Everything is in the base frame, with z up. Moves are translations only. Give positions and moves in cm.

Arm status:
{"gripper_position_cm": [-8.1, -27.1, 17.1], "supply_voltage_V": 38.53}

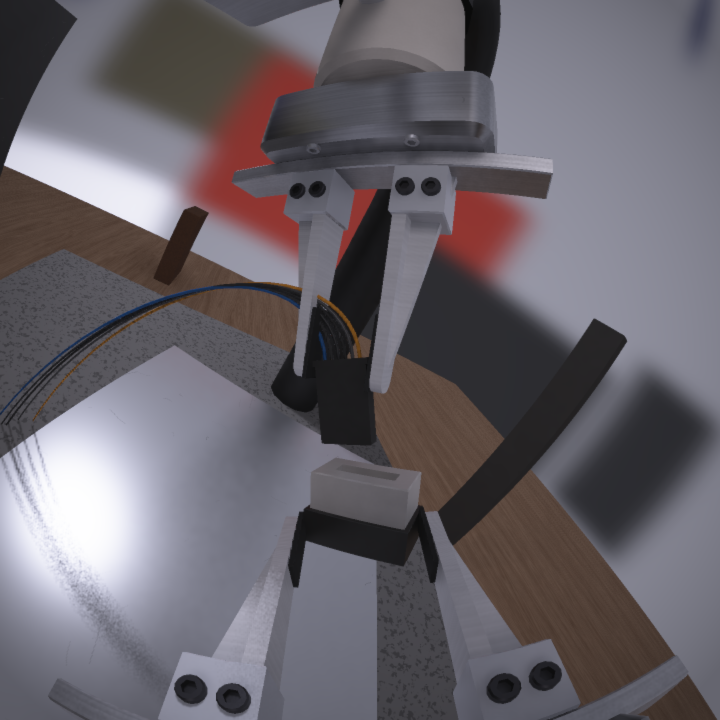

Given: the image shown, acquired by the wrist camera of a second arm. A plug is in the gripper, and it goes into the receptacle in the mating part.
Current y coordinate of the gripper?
-27.1
